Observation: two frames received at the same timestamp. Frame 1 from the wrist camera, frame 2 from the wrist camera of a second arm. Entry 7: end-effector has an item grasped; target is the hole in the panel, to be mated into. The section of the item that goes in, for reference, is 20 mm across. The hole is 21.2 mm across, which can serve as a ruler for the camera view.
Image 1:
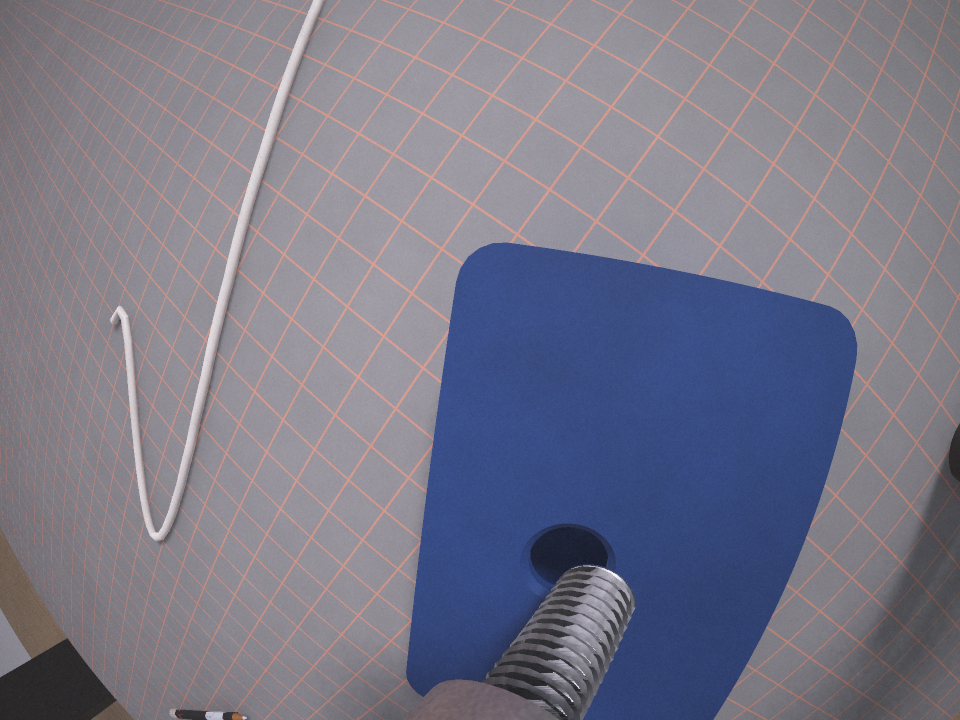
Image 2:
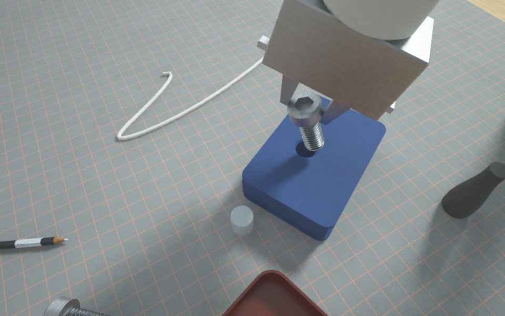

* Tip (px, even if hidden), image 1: [595, 596]
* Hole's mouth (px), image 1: [567, 566]
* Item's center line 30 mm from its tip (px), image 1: [543, 684]
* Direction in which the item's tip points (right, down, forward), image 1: [0.50, -0.18, 0.84]
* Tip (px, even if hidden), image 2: [314, 143]
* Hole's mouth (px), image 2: [305, 148]
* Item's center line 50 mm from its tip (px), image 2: [305, 110]
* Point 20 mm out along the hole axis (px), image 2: [308, 136]
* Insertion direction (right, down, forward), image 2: [0.01, 0.56, 0.83]
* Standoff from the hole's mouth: 13.0 mm
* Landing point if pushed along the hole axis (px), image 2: [312, 151]
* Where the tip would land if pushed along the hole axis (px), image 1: [596, 568]

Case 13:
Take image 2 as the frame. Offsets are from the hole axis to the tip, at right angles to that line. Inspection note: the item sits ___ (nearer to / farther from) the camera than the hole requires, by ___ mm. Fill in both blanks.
Nearer to, 1.4 mm

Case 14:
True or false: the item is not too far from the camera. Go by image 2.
True

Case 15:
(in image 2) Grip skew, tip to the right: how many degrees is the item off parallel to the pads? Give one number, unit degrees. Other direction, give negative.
31.3

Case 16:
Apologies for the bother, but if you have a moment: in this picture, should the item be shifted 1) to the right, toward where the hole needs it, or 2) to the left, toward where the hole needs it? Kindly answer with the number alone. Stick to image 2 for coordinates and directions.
2

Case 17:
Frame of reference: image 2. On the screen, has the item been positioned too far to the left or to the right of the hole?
It has been positioned too far to the right.

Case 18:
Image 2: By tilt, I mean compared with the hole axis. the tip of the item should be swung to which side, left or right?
left

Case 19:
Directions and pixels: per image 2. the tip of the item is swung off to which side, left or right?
right
